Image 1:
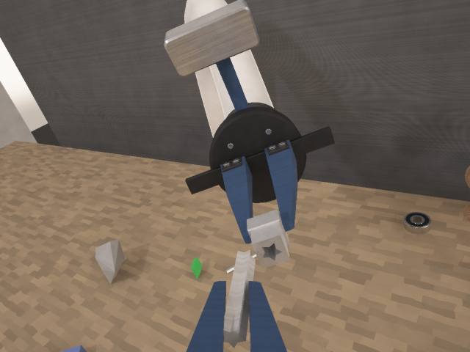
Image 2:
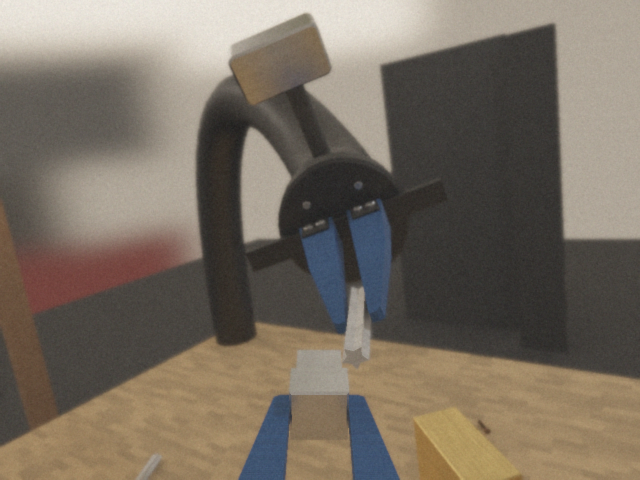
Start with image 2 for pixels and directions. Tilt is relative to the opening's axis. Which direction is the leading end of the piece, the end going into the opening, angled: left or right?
left
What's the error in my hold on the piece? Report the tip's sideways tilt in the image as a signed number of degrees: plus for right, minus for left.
-7°
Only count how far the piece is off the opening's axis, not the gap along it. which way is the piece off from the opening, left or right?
right
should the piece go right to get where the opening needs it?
no
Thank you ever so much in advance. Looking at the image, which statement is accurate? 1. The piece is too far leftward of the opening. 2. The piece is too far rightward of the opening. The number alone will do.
2
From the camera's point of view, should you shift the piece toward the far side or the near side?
The far side
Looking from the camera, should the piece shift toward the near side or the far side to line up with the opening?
Far side
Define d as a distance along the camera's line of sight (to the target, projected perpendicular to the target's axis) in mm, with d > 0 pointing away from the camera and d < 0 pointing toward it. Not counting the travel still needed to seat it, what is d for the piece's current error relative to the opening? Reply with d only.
-2.2
